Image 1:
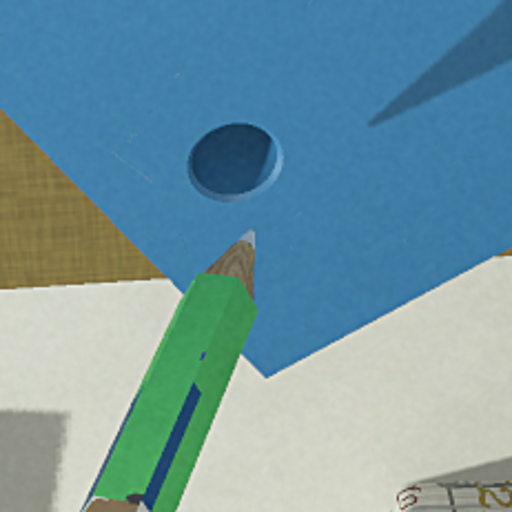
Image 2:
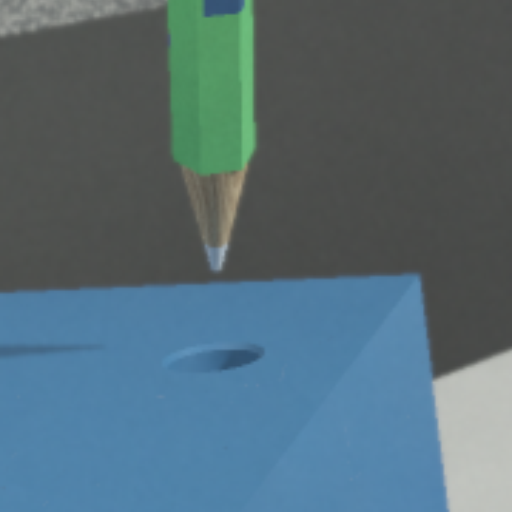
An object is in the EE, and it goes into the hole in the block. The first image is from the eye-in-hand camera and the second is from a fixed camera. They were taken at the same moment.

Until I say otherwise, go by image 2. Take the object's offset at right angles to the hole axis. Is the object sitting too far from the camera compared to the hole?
Yes
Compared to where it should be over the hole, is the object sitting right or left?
right
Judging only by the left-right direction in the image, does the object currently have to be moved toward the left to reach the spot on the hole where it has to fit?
Yes
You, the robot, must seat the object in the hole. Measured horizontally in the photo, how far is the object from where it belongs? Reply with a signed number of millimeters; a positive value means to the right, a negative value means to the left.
+1.7 mm
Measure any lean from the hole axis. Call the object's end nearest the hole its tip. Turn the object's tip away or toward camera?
toward
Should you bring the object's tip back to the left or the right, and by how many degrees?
The right, 5°
